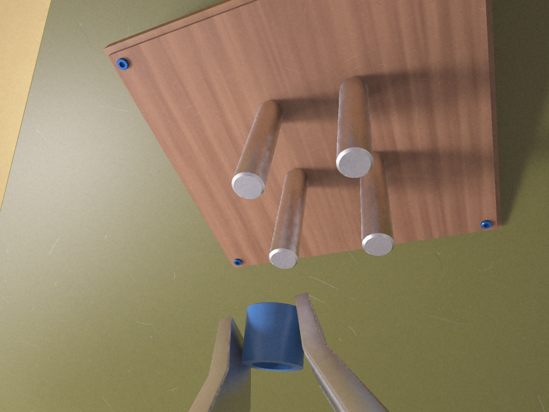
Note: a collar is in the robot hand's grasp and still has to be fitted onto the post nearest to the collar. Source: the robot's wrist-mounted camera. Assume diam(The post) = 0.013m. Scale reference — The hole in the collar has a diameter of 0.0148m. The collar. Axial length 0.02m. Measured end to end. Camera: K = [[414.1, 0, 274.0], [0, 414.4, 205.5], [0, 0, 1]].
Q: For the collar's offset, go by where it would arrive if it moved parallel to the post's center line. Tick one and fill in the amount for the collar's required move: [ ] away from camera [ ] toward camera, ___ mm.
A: Away from camera, 3.7 mm
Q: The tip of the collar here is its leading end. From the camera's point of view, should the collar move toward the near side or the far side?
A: Toward the far side.
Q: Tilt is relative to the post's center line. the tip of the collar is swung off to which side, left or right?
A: left
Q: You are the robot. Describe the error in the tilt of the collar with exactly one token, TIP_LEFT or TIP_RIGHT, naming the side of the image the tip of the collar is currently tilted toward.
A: TIP_LEFT
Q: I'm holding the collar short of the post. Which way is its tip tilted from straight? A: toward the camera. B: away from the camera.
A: A
